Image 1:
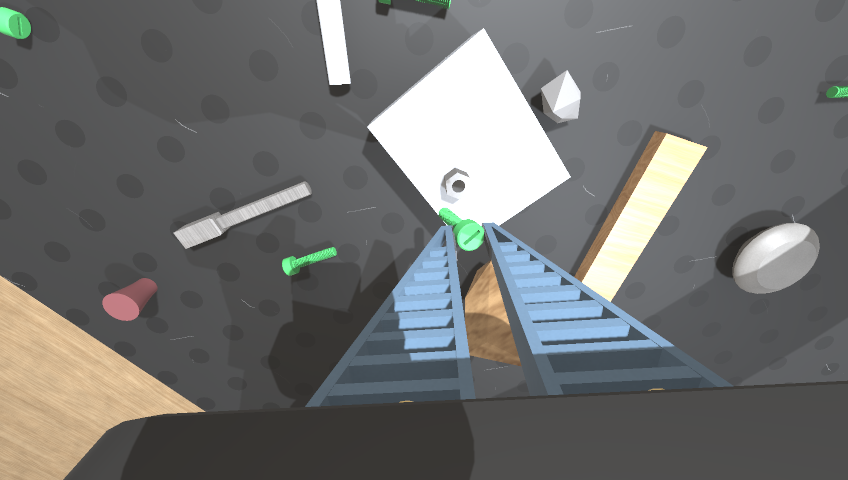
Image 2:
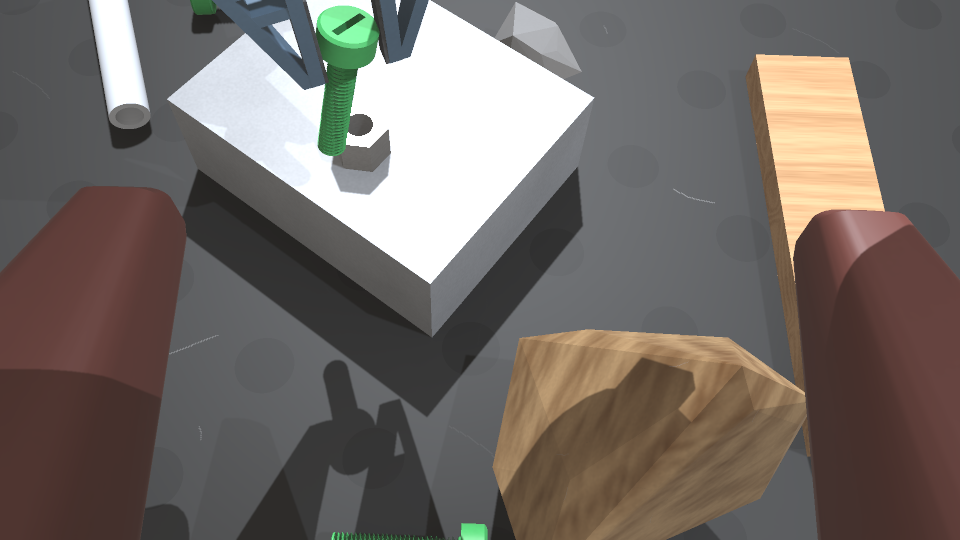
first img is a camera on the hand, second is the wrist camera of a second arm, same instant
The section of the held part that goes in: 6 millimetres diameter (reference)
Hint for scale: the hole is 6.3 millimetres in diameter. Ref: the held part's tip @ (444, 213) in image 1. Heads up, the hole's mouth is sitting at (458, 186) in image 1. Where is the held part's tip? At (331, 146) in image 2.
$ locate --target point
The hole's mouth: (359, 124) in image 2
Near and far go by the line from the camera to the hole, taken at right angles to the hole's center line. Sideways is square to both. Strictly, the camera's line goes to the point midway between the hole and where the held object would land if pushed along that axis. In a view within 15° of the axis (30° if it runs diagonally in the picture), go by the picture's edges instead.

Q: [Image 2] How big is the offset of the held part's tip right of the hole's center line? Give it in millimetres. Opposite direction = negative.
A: -6.8
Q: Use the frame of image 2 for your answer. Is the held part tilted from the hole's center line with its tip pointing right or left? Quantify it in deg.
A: left, 13 degrees
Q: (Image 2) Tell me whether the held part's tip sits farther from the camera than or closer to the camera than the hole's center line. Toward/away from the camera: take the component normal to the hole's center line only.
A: closer
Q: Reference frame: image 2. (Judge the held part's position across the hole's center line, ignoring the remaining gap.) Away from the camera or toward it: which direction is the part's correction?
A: Away from the camera.
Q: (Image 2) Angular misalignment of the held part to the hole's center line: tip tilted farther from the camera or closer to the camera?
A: closer
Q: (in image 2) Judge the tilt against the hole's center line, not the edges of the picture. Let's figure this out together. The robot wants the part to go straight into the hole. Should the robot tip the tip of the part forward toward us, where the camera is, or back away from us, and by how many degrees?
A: Back away from us, 5 degrees.
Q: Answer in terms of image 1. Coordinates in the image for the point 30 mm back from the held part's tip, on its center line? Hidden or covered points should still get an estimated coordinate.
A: (468, 234)
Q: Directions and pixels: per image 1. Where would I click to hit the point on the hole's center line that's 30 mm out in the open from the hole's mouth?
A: (468, 207)
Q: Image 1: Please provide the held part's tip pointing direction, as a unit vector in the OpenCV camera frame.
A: [-0.27, -0.35, 0.90]
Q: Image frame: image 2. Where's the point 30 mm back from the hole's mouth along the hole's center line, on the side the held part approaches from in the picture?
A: (345, 31)
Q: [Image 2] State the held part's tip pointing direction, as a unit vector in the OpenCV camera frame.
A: [-0.23, 0.56, 0.80]
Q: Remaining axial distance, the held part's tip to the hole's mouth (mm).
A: 8.4 mm
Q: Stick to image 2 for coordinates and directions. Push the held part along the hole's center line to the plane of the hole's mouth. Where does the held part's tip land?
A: (335, 168)
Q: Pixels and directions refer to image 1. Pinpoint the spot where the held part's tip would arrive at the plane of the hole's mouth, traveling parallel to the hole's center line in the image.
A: (442, 207)
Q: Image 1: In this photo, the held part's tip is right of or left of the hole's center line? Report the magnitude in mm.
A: left, 10.7 mm
